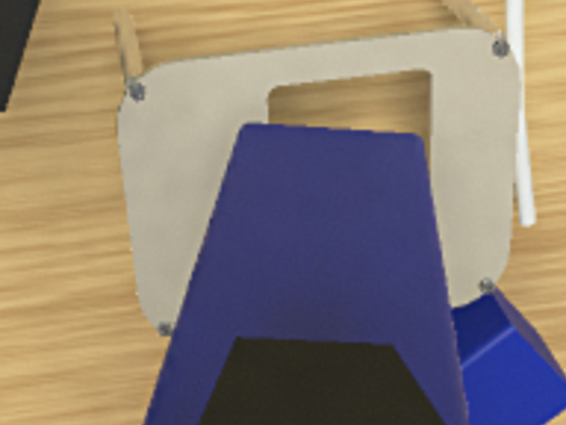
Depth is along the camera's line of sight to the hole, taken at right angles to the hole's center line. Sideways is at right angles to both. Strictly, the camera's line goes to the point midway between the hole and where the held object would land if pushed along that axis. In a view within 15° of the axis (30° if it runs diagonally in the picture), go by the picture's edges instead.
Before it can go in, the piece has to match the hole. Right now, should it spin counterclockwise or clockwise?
counterclockwise

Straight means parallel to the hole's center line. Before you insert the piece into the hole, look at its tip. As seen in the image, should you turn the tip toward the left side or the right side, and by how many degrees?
The left side, 9 degrees

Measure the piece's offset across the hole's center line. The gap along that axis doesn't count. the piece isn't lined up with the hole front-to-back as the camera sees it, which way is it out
forward, toward the camera

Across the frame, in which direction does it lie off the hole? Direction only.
left

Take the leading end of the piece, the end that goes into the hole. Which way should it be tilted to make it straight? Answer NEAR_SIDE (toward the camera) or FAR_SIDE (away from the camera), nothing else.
NEAR_SIDE

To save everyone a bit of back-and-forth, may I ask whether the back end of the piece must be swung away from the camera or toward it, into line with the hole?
Away

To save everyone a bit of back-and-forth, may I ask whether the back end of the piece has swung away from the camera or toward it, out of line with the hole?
Toward
